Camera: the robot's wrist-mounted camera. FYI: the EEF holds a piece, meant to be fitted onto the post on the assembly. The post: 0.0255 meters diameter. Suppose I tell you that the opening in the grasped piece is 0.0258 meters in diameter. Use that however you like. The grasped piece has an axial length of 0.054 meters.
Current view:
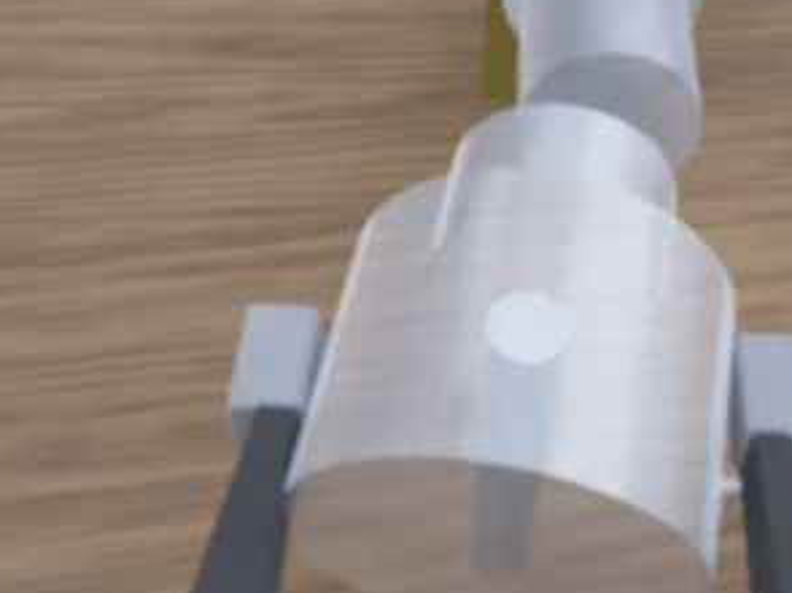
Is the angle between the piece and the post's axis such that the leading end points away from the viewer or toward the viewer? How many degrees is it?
Toward, 6°
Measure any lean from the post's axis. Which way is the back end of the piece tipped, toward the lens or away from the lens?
Away from the lens
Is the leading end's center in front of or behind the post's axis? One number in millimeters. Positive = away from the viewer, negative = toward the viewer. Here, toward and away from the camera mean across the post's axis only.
1
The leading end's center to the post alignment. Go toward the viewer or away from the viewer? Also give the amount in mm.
Toward, 1 mm
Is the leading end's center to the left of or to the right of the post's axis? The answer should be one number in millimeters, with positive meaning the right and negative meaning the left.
-6
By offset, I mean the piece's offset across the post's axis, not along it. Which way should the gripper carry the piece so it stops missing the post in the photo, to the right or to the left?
It should carry it to the right.
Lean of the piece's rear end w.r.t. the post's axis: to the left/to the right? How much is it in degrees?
Left, 9°
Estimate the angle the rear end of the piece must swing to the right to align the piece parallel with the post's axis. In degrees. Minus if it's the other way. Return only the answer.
9
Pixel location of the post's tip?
(609,129)
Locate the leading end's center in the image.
(564,184)
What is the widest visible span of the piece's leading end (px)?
224 px
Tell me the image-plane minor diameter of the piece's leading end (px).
147 px
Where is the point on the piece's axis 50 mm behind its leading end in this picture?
(500,524)
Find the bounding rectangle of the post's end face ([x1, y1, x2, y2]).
[517, 52, 701, 197]
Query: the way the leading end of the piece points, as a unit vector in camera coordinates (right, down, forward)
[0.16, -0.85, 0.51]
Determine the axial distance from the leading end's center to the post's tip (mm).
10 mm
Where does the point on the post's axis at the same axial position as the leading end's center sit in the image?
(611,176)
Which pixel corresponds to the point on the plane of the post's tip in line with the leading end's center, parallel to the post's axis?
(564,137)
